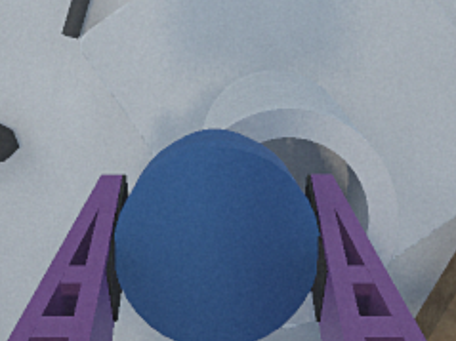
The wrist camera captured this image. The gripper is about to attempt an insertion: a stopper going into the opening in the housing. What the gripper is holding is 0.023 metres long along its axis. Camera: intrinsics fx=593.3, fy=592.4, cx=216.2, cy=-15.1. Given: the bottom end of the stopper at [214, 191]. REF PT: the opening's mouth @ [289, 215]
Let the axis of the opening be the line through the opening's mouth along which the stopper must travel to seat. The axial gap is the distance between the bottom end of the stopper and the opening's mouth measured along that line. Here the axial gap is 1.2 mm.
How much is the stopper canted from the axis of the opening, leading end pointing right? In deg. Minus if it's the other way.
-4

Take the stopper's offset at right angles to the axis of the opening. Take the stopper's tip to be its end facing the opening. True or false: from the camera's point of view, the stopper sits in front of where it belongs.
True

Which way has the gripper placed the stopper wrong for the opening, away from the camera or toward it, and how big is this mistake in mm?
Toward the camera, 5.7 mm.

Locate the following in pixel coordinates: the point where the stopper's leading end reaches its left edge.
[151, 194]

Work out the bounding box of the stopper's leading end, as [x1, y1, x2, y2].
[151, 128, 277, 252]

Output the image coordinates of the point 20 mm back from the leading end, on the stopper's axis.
[216, 239]

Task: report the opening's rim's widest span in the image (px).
159 px

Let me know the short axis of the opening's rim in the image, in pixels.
155 px

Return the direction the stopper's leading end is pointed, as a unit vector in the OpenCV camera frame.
[-0.02, -0.05, 1.00]

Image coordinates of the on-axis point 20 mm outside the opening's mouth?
[299, 262]

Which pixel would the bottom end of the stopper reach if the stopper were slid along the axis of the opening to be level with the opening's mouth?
[214, 189]
